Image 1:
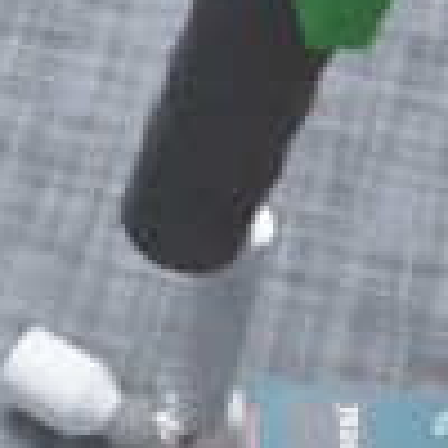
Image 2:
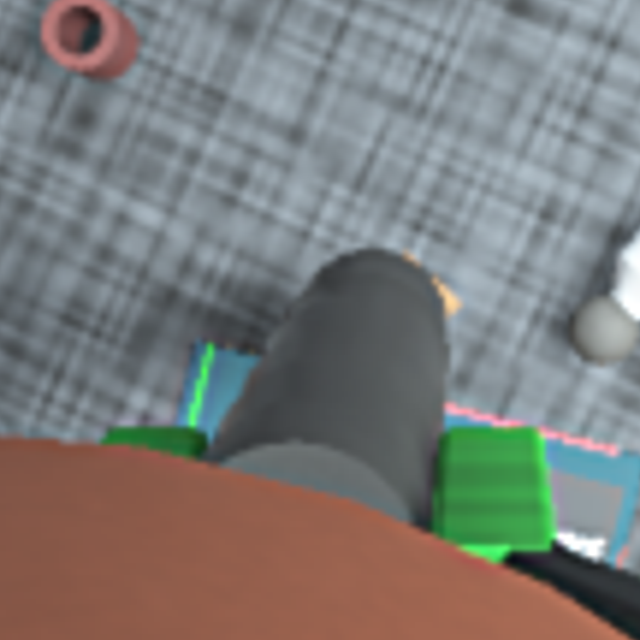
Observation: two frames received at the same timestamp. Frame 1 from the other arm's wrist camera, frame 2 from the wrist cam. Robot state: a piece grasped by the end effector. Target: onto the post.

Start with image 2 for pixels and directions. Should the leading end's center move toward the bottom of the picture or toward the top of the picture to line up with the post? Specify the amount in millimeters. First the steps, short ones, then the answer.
Leading end at [372, 323], post at [367, 386]
Gap along the axis ≈ 1.6 mm
Pushed straight on, it lands at [373, 322]
Its miss has a component of 63.6 px toward the top of the picture
Scale that way ≈ 6.96 px/mm
Offset = 63.6 / 6.96 = 9.1 mm
So: 9.1 mm down
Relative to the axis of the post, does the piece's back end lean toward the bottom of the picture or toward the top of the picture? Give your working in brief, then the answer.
Leading end at [372, 323]
50 mm back along its center line: [341, 421]
If it were straight, that would be at [346, 360]
The difference has a component of 62.4 px toward the bottom of the picture
At about 9.03 px/mm, that's 62.4 / 9.03 = 6.9 mm
Its back end leans asin(6.9 / 50) = 8° that way, so its leading end points toward the top of the picture
So: Down
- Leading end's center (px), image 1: [184, 221]
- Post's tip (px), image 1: [238, 225]
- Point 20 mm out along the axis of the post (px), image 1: [253, 151]
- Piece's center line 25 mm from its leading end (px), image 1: [222, 126]
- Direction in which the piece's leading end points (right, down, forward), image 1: [-0.25, 0.65, 0.72]
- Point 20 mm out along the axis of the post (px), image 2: [357, 404]
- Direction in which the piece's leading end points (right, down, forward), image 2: [0.00, -0.24, 0.97]
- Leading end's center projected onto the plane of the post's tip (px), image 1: [183, 226]
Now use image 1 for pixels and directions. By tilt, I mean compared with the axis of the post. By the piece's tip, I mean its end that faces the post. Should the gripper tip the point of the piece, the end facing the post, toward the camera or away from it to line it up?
Away from it
